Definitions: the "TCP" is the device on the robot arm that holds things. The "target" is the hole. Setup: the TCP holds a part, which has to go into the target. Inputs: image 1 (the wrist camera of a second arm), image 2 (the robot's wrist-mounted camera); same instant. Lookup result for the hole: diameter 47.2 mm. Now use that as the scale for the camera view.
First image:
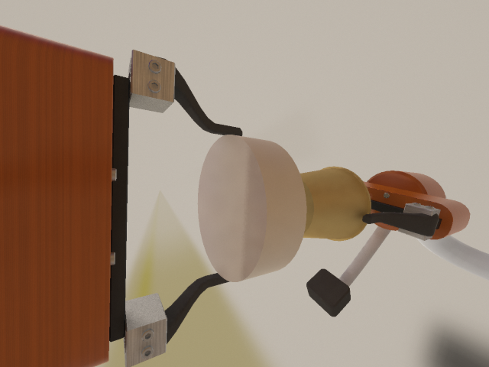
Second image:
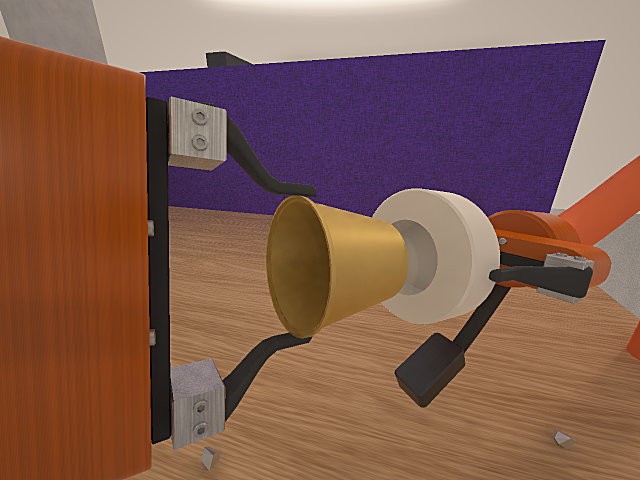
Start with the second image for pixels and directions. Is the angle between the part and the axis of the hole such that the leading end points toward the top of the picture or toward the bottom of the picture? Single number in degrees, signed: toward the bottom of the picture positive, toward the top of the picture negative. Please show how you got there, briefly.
Leading end at (376, 259)
50 mm back along its center line: (296, 265)
If it were straight, that would be at (296, 265)
The difference has a component of 0.0 px toward the top of the picture
At about 2.19 px/mm, that's 0.0 / 2.19 = 0.0 mm
Its tail end leans asin(0.0 / 50) = 0° that way
Answer: 0

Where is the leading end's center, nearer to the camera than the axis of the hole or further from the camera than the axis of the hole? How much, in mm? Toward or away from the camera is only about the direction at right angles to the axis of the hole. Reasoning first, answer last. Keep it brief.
The second image: leading end at (376, 259), hole at (403, 257)
The first image: leading end at (288, 205), hole at (259, 201)
Let g be the gap along the axis, d the offset away from the second image's camera, and s the offset downward in the second image
s ≈ 0.2 mm
In the second image it looks 14.7 mm out along the axis: 0.65 g + 0.76 d = 14.7
In the first image it looks 4.0 mm across the axis (down is positive): -0.87 d + 0.48 s = 4.0
Solving: g = 27.9 mm, d = -4.5 mm
Answer: Nearer, 4.5 mm
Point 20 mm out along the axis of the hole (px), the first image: (282, 200)
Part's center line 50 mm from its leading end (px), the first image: (331, 203)
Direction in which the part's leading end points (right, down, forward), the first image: [-0.84, -0.01, -0.54]
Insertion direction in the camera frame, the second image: [0.84, -0.01, 0.54]
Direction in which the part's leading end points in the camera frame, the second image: [0.84, -0.01, 0.54]
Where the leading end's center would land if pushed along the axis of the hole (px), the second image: (409, 257)
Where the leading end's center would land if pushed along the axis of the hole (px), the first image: (257, 207)

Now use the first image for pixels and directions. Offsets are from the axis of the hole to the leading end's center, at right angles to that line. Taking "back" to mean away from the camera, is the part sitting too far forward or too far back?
too far back
